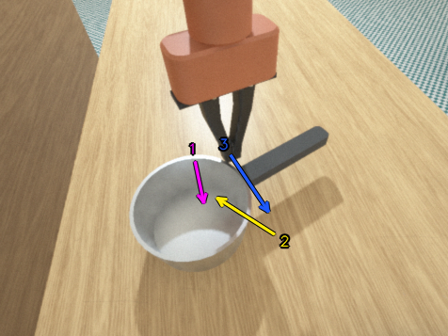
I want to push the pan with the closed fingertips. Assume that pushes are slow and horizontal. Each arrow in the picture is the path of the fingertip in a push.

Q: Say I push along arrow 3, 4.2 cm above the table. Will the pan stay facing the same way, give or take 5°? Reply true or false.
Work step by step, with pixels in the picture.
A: The push goes from [231, 155] to [267, 211].
In the picture, it goes mostly down.
The center of mass is at [204, 211]. Projected to the push's height, it's at [201, 200].
The push's line passes right of the center of mass.
Pushing down, right of the center of mass, turns it clockwise.
Answer: false
